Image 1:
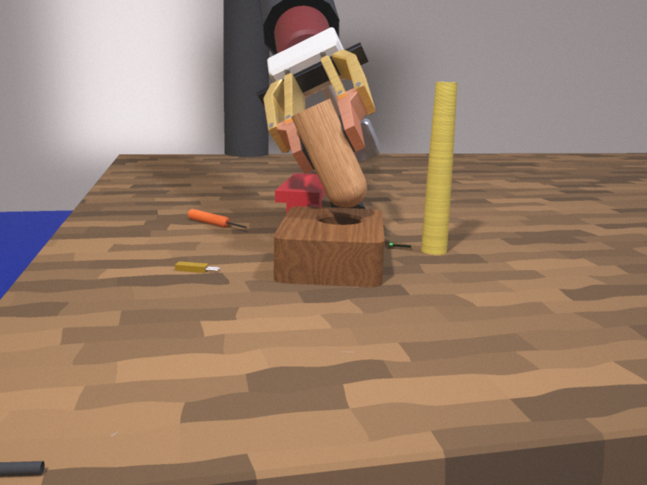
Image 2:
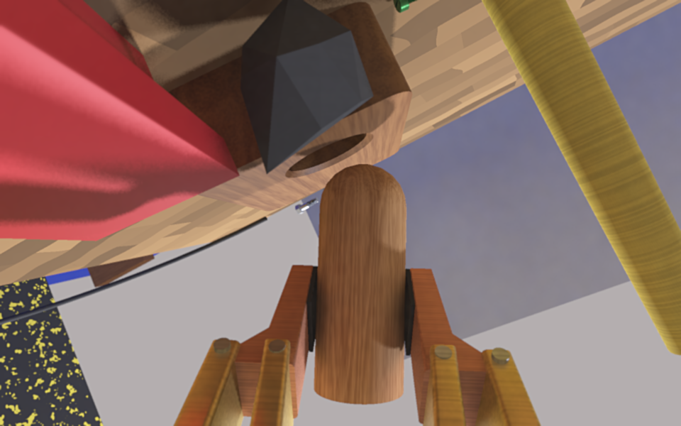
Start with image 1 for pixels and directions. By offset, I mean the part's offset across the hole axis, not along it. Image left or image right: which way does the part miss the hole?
Image right
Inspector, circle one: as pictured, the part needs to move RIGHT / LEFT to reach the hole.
Left
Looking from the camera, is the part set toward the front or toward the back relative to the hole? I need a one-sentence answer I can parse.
It is set toward the back.
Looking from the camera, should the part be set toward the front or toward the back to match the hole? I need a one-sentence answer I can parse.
It should be set toward the front.
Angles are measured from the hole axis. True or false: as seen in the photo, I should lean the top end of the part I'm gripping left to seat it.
False
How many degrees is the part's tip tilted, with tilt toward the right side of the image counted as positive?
26°
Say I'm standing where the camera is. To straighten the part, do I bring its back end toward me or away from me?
Toward
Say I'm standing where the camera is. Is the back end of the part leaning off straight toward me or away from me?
Away
